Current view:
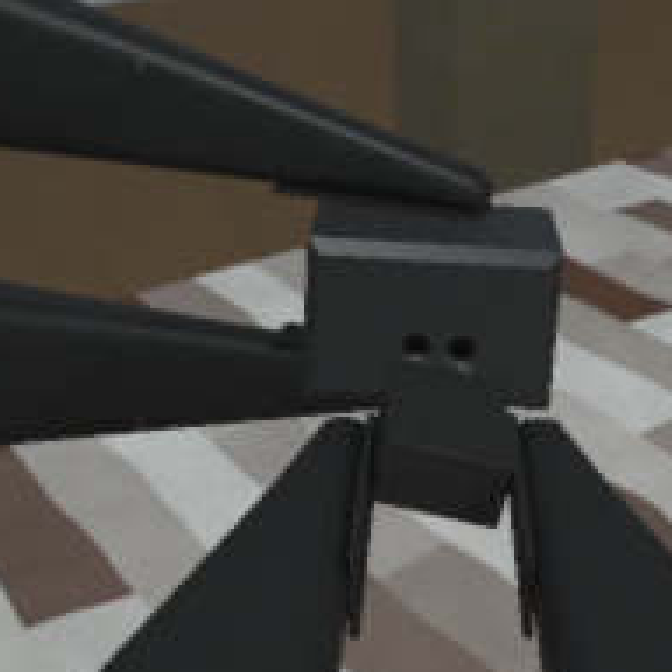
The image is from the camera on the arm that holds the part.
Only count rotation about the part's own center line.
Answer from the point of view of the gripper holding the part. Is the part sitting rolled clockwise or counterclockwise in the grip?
Clockwise
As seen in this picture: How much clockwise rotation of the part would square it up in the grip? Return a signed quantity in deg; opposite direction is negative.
-14
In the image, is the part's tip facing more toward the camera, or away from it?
Away
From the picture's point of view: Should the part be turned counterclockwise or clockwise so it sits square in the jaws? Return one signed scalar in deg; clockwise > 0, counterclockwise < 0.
-14
